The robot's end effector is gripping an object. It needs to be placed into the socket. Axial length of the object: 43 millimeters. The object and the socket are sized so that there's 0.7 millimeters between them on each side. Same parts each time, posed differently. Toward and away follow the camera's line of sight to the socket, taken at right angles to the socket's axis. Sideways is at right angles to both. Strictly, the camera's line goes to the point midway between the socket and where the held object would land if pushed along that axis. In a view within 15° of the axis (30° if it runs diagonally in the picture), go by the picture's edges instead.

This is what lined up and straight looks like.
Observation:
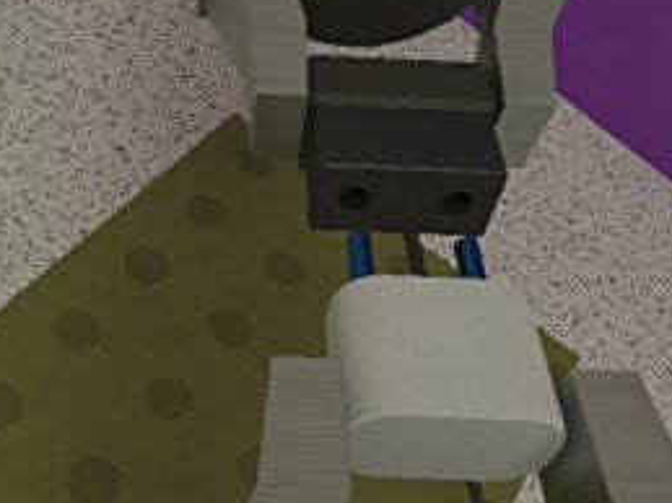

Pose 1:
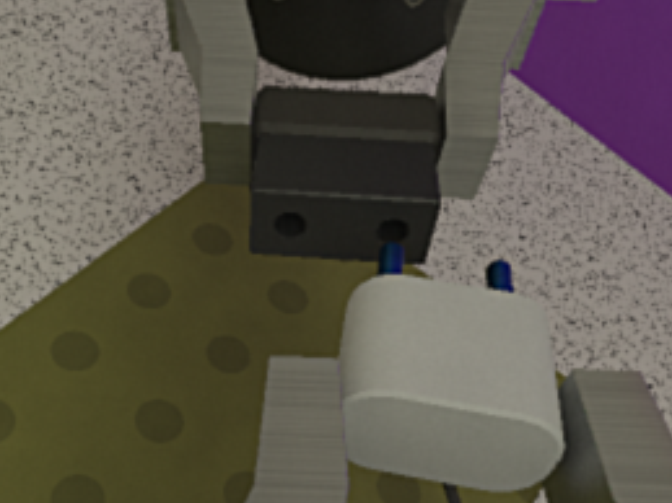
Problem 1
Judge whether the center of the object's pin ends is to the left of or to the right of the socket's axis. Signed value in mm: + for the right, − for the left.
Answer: 18.1
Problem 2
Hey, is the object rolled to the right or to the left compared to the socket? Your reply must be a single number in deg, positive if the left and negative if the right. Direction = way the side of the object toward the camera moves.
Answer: -2
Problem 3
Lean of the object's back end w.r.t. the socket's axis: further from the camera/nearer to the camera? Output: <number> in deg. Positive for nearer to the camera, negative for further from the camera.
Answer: 5
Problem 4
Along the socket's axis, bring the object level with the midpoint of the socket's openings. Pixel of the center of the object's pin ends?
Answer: (441, 236)

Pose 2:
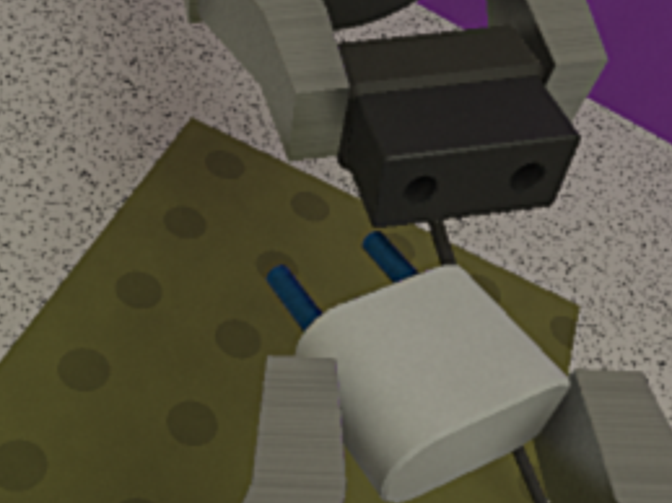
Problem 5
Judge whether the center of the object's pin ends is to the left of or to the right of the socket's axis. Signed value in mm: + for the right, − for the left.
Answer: -27.3
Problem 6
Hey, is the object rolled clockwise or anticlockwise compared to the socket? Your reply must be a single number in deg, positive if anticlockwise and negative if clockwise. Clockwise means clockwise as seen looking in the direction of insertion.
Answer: -1
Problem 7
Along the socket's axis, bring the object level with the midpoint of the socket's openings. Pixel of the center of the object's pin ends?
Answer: (317, 235)

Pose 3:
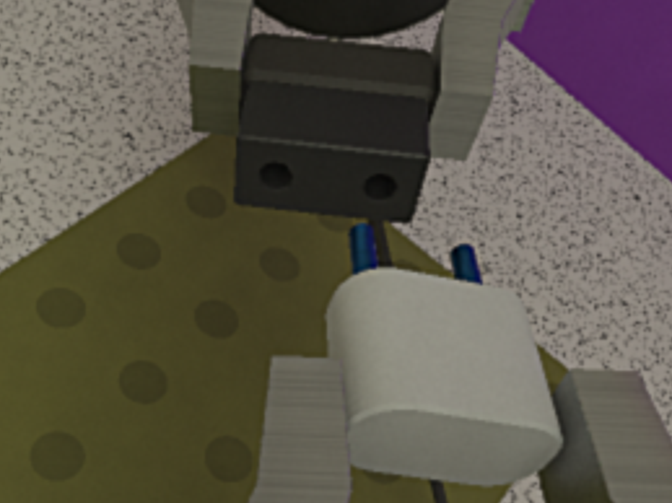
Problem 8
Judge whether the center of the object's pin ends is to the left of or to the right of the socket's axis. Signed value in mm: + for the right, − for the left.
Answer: 15.1
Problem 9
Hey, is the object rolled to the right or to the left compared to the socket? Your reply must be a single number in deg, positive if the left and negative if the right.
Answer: -10
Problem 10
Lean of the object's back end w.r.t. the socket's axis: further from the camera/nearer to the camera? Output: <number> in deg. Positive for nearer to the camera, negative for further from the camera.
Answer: -1
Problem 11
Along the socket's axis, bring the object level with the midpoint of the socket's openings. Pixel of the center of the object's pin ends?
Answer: (410, 204)

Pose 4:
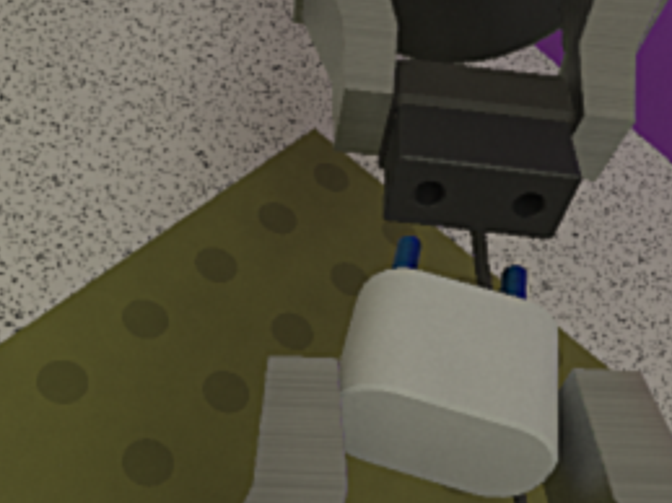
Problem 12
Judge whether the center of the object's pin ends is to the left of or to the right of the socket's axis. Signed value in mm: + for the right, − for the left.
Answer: -3.8
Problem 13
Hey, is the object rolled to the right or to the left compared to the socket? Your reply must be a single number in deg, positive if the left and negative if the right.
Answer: -4
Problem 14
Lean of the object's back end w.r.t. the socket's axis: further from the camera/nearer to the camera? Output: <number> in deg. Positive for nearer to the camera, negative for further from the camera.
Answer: 5
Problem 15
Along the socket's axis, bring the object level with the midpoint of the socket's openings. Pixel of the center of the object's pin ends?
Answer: (457, 197)

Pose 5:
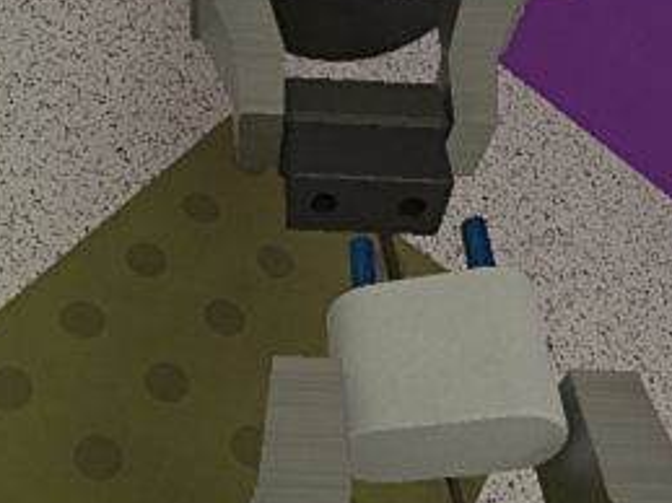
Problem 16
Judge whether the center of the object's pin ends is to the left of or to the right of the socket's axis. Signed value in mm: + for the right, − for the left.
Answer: 8.2
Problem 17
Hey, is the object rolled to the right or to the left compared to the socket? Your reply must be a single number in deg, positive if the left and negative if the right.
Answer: 18
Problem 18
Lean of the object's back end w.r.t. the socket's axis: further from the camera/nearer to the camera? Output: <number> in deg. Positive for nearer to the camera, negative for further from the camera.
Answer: -2
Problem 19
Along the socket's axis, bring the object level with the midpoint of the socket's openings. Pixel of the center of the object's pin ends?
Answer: (399, 138)

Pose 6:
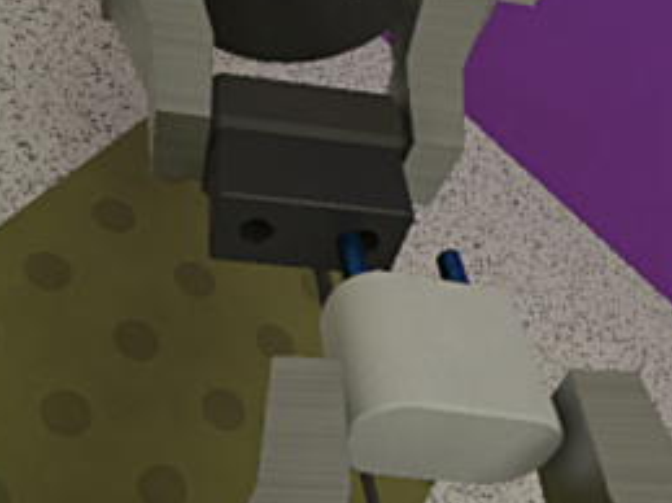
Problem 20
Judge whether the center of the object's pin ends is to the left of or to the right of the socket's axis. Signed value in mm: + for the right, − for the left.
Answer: 14.9
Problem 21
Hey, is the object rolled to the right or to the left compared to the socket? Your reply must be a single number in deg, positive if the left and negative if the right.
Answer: -5
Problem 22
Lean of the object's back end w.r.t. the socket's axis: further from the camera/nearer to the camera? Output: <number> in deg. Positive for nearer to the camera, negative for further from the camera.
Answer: 3
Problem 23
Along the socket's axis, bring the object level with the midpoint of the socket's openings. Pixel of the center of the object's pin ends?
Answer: (398, 247)

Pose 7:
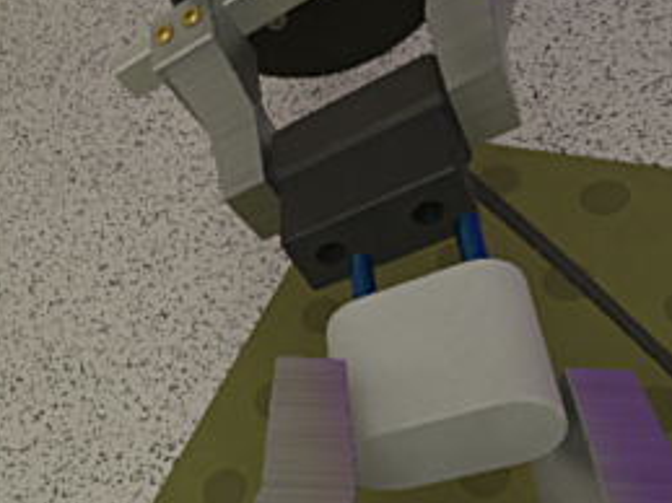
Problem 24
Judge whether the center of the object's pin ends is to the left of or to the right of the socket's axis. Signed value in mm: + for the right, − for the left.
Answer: 5.5
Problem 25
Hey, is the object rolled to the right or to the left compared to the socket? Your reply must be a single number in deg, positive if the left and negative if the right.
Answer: -2
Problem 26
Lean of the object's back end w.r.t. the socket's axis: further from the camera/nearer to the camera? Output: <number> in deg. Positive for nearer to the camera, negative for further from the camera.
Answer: 0
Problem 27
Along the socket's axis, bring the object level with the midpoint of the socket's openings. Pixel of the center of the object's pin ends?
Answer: (408, 222)
